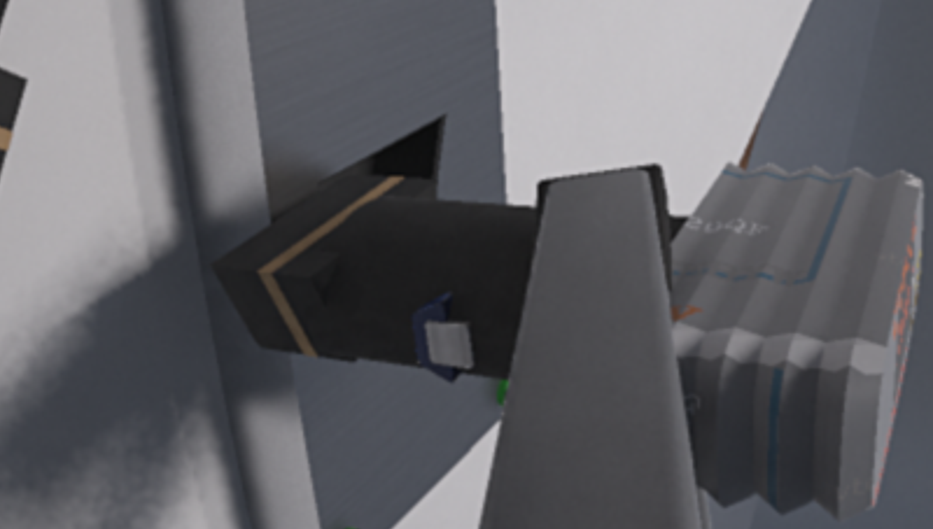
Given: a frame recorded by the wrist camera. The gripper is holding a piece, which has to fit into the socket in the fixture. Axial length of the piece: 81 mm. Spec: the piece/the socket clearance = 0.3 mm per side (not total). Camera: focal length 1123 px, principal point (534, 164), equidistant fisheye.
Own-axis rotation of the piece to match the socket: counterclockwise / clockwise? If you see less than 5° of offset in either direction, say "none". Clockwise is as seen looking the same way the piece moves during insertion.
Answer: none
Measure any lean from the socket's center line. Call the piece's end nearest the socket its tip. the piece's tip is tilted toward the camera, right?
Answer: yes
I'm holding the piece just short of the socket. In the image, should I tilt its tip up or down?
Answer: Up
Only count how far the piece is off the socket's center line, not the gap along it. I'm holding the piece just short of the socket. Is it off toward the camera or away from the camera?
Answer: It's off toward the camera.
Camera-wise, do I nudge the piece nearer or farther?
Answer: farther
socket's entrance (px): (390, 195)
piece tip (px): (288, 264)
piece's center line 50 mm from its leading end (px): (640, 301)
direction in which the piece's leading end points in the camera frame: [-0.92, -0.05, 0.39]
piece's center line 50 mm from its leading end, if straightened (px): (628, 333)
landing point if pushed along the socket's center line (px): (278, 262)
